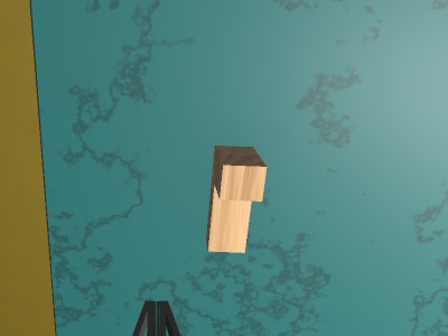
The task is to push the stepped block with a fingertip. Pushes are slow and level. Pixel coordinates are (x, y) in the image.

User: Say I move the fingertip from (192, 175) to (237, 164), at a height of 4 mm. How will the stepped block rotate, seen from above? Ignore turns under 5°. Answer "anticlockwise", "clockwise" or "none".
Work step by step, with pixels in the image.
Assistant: In the image, it goes mostly right.
The center of mass is at (233, 192). Projected to the push's height, it's at (230, 186).
The push's line passes above the center of mass.
Pushing right, above the center of mass, turns it clockwise.
Answer: clockwise
